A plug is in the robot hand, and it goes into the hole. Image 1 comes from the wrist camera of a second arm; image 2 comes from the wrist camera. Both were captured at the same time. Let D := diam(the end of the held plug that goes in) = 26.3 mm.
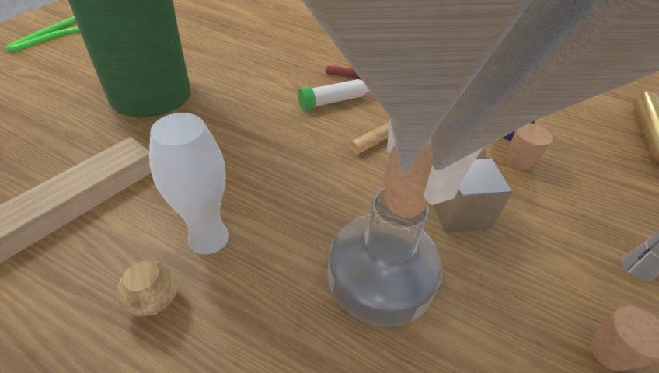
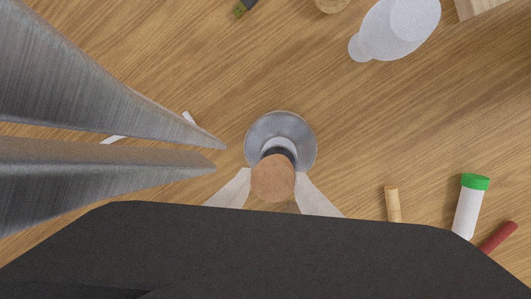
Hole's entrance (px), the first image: [400, 205]
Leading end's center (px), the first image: [404, 201]
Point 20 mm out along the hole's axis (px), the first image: [408, 179]
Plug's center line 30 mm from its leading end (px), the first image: [419, 162]
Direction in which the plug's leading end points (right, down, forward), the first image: [-0.08, 0.63, 0.77]
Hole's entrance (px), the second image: [277, 163]
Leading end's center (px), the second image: [277, 167]
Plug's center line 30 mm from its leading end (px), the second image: [272, 181]
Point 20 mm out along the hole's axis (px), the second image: [276, 172]
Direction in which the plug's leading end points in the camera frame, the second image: [0.16, -0.21, 0.96]
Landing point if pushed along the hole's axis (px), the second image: [277, 166]
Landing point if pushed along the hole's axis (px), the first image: [403, 204]

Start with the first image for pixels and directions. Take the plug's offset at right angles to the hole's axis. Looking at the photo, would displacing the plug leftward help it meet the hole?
Yes

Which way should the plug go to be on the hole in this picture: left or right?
left

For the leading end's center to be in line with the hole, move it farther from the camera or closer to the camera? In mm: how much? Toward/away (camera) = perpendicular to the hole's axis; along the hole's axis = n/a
Closer, 1.3 mm

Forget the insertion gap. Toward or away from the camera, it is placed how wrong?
Too far away from the camera

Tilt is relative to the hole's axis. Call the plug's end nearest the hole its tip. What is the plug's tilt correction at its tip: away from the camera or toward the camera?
The tip needs 3° toward the camera.

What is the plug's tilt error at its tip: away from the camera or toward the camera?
The tip is off by 3° away from the camera.

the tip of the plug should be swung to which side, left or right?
right

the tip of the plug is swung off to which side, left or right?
left

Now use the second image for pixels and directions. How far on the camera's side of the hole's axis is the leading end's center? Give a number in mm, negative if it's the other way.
-1.7

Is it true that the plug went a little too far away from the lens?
Yes
